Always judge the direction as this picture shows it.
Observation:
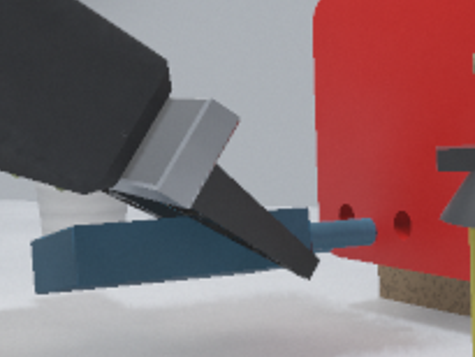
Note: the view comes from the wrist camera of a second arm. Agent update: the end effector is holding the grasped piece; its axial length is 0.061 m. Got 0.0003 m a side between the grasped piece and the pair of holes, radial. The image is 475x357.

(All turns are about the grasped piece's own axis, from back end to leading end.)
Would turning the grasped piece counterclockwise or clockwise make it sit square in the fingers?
Clockwise

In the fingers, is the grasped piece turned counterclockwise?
Yes
